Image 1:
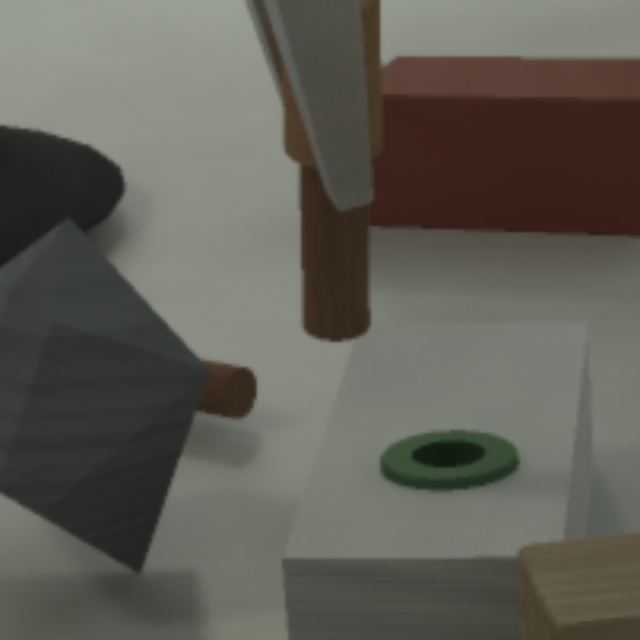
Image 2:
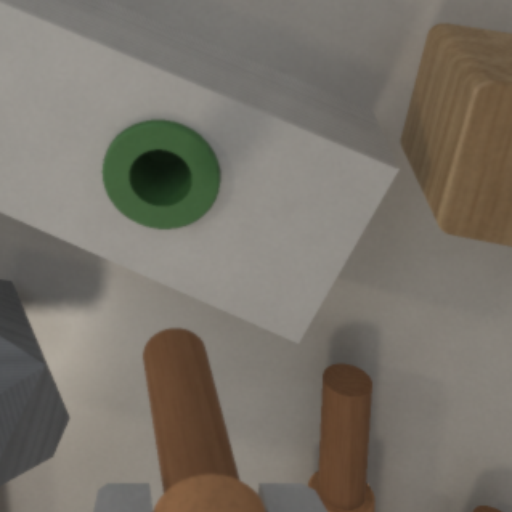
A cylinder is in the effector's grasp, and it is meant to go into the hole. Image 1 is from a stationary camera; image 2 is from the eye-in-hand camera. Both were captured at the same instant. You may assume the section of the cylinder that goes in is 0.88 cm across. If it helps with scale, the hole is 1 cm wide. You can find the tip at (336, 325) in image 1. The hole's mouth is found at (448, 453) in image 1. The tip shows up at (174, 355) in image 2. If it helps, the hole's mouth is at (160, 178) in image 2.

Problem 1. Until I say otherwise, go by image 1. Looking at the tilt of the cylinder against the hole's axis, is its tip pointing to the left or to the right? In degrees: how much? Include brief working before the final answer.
Tip at (336, 325)
10 mm back along its center line: (335, 258)
If it were straight, that would be at (331, 253)
The difference has a component of 3.6 px to the right
At about 7.69 px/mm, that's 3.6 / 7.69 = 0.5 mm
Its back end leans asin(0.5 / 10) = 3° that way, so its tip points to the left
Final answer: 3° left
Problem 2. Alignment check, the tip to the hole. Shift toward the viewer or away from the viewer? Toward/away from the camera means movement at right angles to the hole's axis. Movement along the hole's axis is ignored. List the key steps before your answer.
Image 1: tip at (336, 325), hole at (448, 453)
Image 2: tip at (174, 355), hole at (160, 178)
Let g be the gap along the axis, d the offset away from image 1's camera, and s the offset to the right in image 1
s ≈ -13.8 mm
In image 1 it looks 17.8 mm out along the axis: 0.93 g + 0.36 d + 0.01 s = 17.8
In image 2 it looks 5.2 mm across the axis (right is positive): -0.99 d + 0.15 s = 5.2
Solving: g = 22.1 mm, d = -7.3 mm
Final answer: Away
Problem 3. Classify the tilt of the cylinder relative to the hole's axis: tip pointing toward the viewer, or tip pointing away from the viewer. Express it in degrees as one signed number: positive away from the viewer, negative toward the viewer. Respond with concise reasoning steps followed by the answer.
Tip at (336, 325)
10 mm back along its center line: (335, 258)
If it were straight, that would be at (331, 253)
The difference has a component of 4.1 px toward the viewer
At about 2.26 px/mm, that's 4.1 / 2.26 = 1.8 mm
Its back end leans asin(1.8 / 10) = 10° that way, so its tip points away from the viewer
Final answer: 10
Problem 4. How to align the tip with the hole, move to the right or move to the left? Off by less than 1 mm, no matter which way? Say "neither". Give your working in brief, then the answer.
Tip at (336, 325), hole at (448, 453)
Gap along the axis ≈ 22.1 mm
Pushed straight in, it lands at (347, 479)
Its miss has a component of 102.4 px to the left
Scale that way ≈ 7.45 px/mm
Offset = 102.4 / 7.45 = 13.7 mm
Final answer: Right
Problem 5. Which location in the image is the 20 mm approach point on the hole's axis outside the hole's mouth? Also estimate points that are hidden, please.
(440, 316)
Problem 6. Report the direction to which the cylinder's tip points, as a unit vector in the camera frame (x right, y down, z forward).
[0.06, 0.88, 0.48]
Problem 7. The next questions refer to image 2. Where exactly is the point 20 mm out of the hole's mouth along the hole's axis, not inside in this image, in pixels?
(150, 247)
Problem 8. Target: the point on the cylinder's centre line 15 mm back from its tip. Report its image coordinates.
(191, 439)
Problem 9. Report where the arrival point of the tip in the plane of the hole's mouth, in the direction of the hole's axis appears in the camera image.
(181, 263)
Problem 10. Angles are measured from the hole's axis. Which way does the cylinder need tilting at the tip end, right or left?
Right
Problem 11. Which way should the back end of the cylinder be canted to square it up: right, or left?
It should be canted left.
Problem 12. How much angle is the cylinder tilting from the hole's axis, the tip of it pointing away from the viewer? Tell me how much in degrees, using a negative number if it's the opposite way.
1
